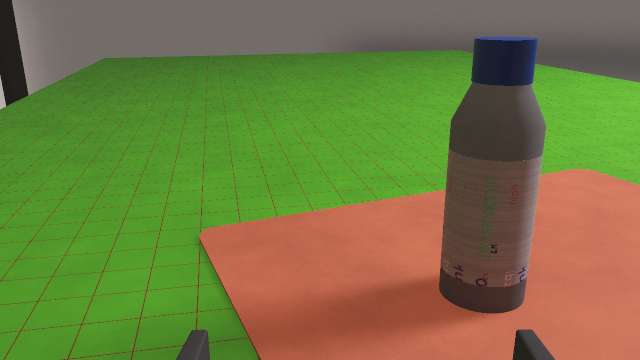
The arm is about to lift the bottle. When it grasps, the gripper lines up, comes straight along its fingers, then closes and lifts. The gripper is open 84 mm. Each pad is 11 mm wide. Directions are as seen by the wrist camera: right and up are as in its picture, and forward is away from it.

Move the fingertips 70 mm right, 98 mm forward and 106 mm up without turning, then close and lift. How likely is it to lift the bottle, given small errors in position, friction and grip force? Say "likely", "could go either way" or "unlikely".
could go either way

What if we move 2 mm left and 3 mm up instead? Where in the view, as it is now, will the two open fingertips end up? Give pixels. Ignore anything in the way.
(200, 337) and (505, 337)

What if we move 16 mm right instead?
(266, 347) and (571, 347)
